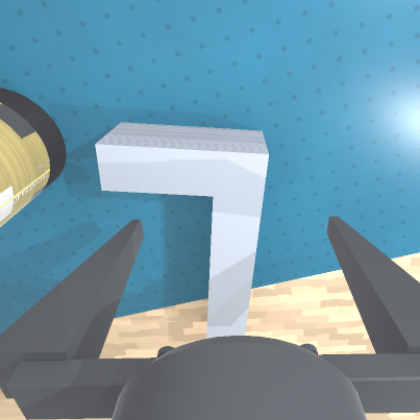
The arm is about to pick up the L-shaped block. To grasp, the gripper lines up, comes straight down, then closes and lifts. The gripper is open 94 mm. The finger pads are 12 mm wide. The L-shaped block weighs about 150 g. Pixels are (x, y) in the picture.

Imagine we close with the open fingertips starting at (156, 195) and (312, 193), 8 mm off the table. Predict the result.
It's held firmly, and lifts cleanly.
